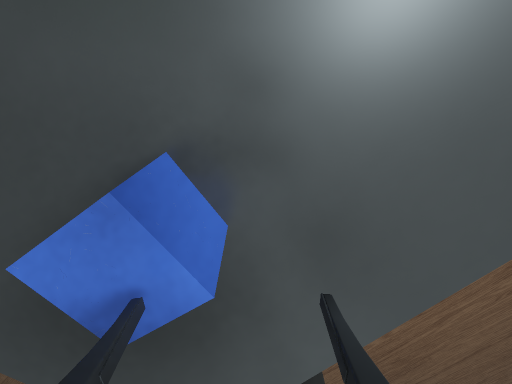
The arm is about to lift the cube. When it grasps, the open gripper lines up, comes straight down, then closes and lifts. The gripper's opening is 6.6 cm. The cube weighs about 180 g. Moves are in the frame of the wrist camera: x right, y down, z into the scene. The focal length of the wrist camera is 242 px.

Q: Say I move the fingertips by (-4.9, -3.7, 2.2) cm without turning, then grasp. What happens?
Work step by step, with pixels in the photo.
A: Open fingertips: (60, 201) and (201, 198)
Their height above the table: 3.2 cm
Way in: clear.
The fingers overlap it by 2.7 cm from their tips.
They meet a corner or a slope.
That's too steep for friction to hold.
Answer: It slips out as the fingers close.
